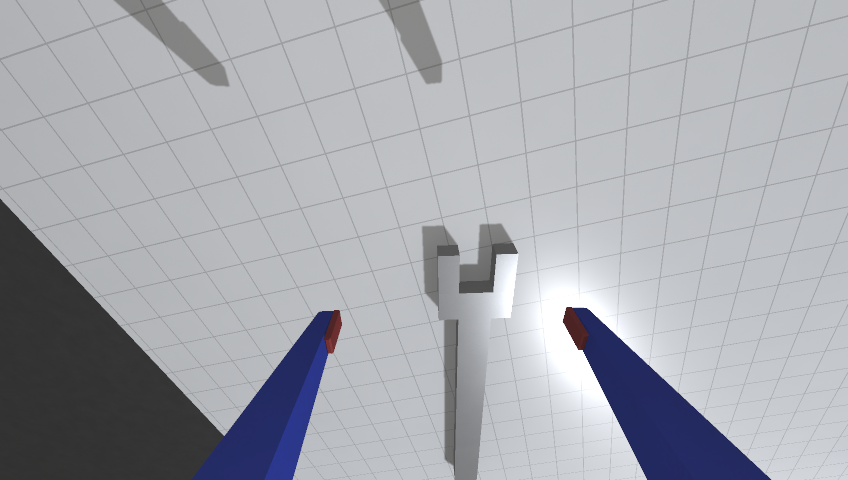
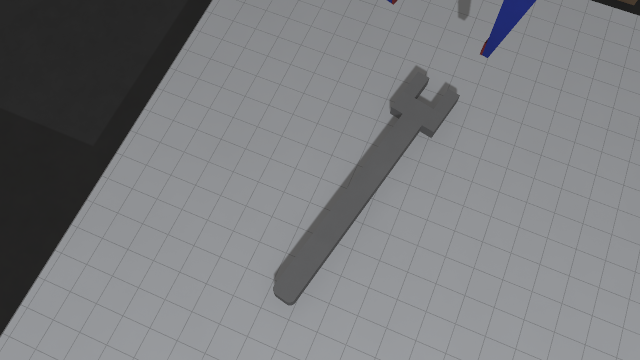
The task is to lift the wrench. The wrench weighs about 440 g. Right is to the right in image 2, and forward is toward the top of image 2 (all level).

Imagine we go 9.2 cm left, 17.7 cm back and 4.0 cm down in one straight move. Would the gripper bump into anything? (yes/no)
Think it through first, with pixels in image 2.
Path of the gripper's tip: (437, 26) to (321, 256)
Height above the table: 6.6 cm to 2.6 cm
Nothing is in the way.
Answer: no
